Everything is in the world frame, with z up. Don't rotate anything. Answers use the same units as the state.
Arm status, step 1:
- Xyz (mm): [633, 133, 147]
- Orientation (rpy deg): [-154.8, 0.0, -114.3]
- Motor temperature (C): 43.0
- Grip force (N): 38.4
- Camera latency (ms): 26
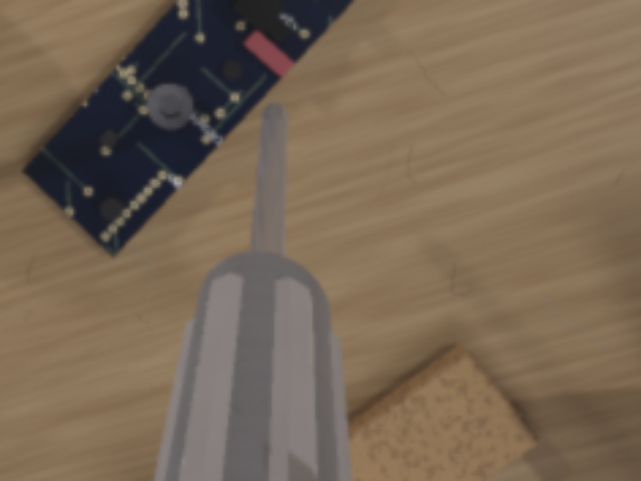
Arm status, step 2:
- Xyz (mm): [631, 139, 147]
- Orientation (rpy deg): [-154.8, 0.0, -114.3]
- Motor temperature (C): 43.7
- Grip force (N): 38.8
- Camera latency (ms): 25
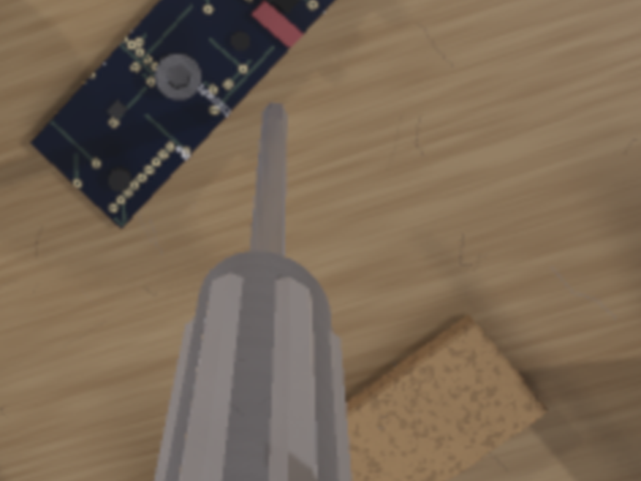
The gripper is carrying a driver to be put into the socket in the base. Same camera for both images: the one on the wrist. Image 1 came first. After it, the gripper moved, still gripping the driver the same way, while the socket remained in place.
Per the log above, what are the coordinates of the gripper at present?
[631, 139, 147]
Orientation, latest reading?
[-154.8, 0.0, -114.3]
